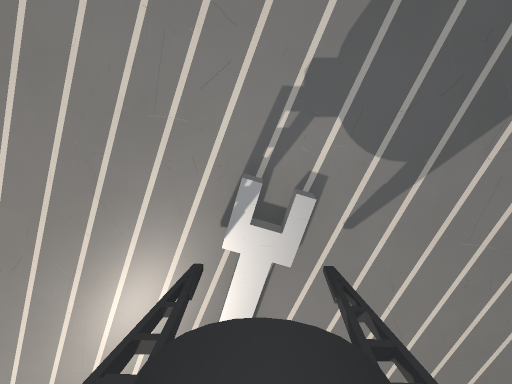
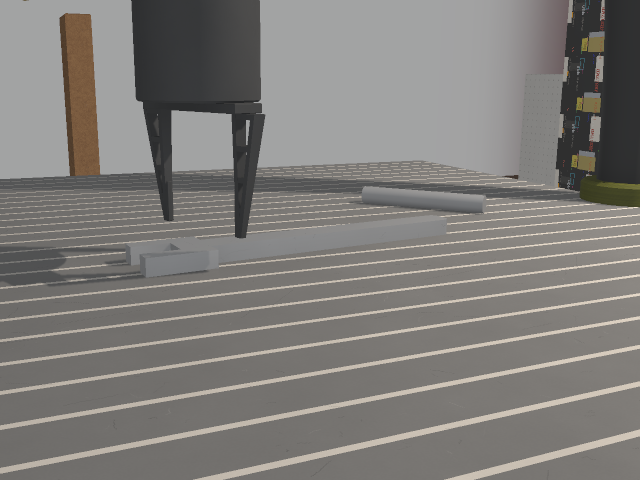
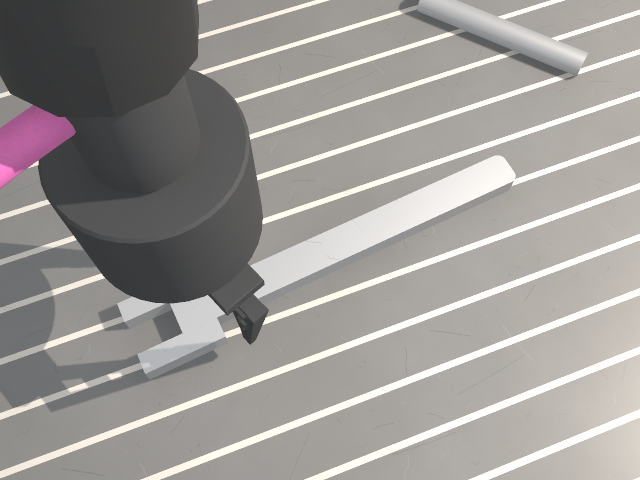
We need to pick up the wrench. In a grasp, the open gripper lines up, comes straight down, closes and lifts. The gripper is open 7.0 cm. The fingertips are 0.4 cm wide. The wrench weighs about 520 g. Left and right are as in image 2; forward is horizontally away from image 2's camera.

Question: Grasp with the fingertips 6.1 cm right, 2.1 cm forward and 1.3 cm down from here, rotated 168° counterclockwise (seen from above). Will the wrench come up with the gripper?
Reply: Yes
